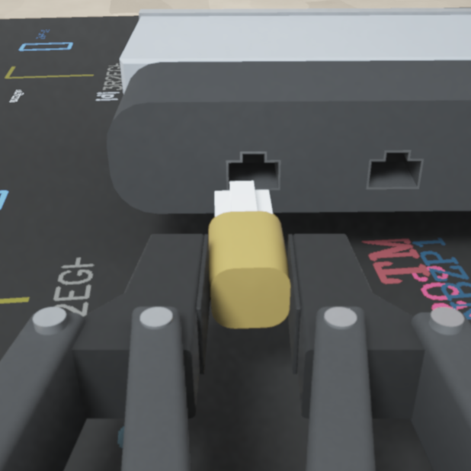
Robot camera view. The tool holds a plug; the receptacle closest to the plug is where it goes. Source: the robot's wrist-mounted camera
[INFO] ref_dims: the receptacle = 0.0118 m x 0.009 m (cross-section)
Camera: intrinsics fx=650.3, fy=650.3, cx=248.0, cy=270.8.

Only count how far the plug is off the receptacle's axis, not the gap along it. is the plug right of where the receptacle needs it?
no
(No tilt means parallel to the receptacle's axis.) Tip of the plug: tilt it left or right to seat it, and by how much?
Right by 2°
